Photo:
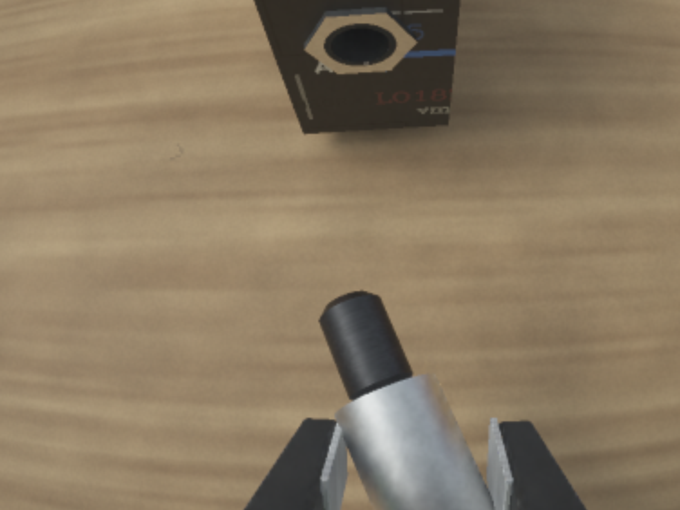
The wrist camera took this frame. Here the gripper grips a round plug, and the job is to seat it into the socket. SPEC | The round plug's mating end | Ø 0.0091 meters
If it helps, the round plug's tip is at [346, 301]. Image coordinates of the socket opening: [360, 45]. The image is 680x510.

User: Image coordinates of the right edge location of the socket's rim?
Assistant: [389, 45]
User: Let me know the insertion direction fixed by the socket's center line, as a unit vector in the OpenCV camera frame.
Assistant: [-0.06, -0.94, 0.34]
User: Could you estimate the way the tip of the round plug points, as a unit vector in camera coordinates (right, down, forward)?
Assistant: [-0.39, -0.83, 0.40]
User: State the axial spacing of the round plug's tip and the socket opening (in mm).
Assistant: 41.1
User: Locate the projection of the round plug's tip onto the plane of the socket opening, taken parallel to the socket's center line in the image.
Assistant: [342, 50]
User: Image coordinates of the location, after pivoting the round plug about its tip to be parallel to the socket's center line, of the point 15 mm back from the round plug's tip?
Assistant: [351, 411]
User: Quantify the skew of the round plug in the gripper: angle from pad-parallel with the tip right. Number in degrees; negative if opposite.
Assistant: -24
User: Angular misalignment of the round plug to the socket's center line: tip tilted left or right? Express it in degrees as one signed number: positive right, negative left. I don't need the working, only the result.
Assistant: -19
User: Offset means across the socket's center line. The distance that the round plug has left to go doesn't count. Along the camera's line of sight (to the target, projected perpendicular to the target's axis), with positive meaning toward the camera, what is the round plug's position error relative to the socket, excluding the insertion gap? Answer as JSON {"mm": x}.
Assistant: {"mm": -1.1}
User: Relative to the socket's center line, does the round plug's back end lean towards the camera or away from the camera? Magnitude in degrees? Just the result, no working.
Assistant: 8° towards
